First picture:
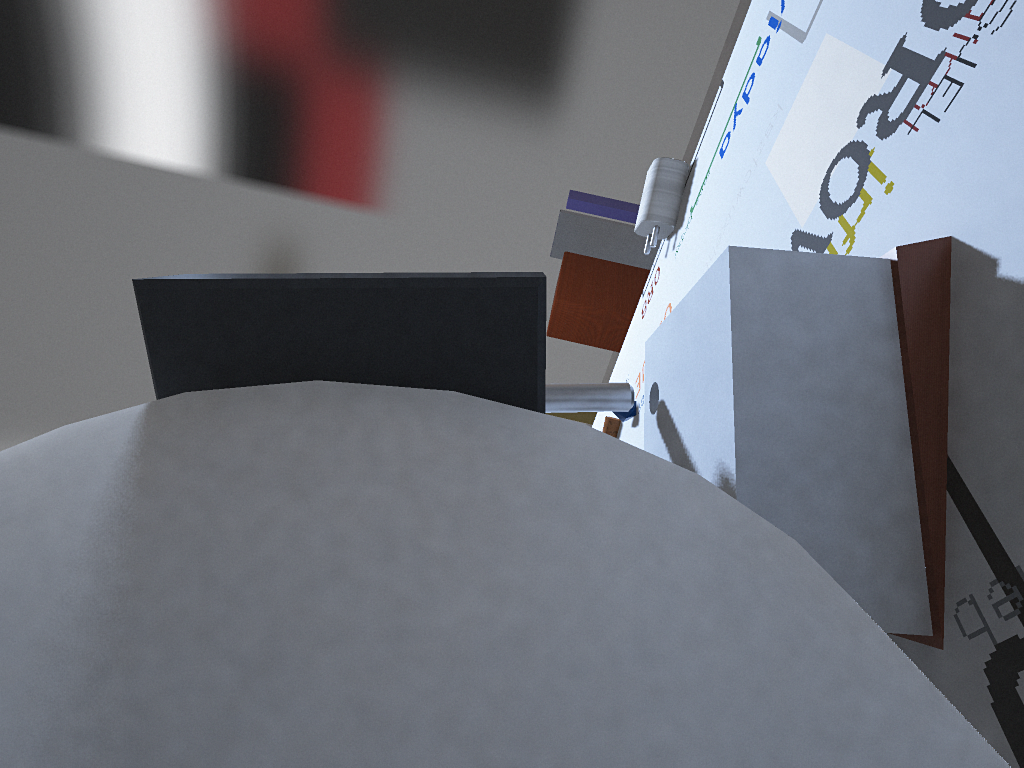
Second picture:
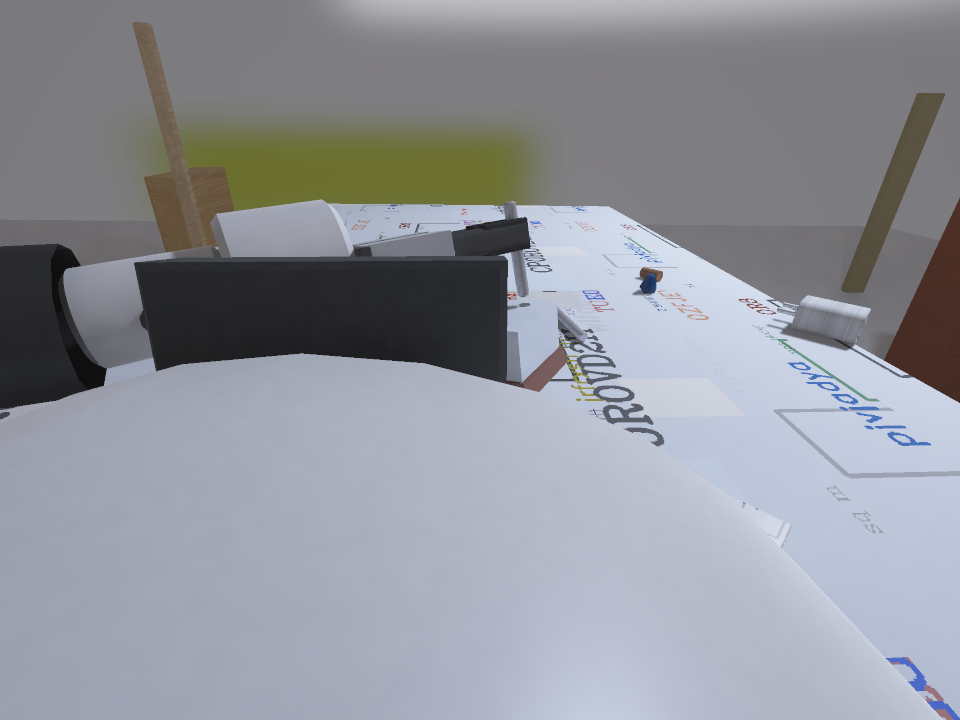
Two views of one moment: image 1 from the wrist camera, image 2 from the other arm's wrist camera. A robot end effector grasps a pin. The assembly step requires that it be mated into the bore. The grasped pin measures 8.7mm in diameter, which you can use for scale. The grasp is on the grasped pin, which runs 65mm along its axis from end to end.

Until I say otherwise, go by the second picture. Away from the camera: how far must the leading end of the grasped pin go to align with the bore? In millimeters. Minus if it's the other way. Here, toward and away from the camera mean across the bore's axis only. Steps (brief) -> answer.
The second picture: leading end at (523, 296), bore at (523, 304)
The first picture: leading end at (632, 396), bore at (653, 398)
Let g be the gap along the axis, d the offset away from the second picture's camera, and s the offset to the right in the second picture
s ≈ 0.5 mm
In the second picture it looks 6.3 mm out along the axis: 0.96 g + 0.29 d = 6.3
In the first picture it looks 0.0 mm across the axis (down is positive): 0.65 d - 0.76 s = 0.0
Solving: g = 6.4 mm, d = 0.6 mm
Final answer: -0.6
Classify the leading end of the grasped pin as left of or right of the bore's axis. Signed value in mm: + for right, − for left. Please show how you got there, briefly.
Leading end at (523, 296), bore at (523, 304)
Gap along the axis ≈ 6.4 mm
Pushed straight in, it lands at (524, 304)
Its miss has a component of 0.7 px right
Scale that way ≈ 1.39 px/mm
Offset = 0.7 / 1.39 = 0.5 mm
Final answer: +0.5
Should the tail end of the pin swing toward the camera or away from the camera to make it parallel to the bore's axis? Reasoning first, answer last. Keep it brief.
If it were straight, the pin would be seen about 74° from end-on
It's seen about 78° from end-on
Its tail end leans 78 - 74 = 4° away from the camera, so its leading end points toward the camera
Final answer: toward
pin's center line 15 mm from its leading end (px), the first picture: (582, 397)
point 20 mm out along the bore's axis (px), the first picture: (587, 393)
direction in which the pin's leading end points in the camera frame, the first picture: [1.00, -0.02, 0.03]
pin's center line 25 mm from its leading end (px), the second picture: (518, 261)
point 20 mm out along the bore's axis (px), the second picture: (521, 277)
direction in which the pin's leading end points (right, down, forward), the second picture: [0.18, 0.93, 0.33]
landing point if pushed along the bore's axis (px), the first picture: (653, 398)
